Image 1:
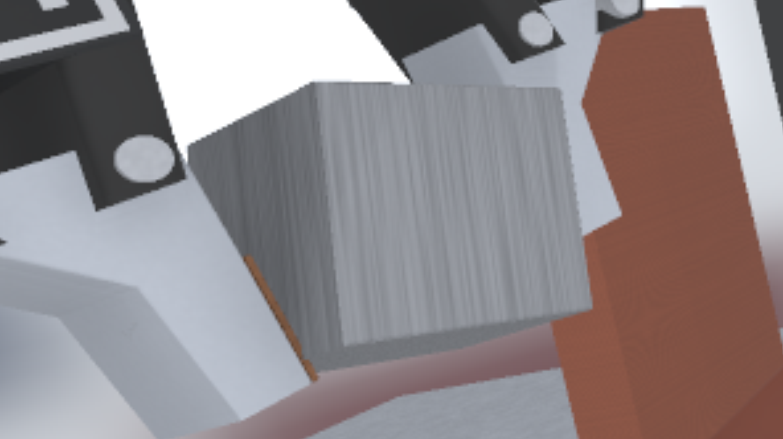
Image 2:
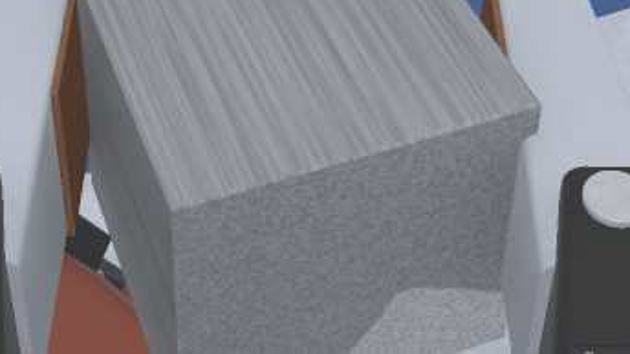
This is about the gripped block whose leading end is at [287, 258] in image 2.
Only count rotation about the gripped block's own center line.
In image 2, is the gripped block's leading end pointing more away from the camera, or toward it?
Away
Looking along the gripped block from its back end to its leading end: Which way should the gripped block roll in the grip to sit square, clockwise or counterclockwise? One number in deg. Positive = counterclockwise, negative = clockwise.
-21.1
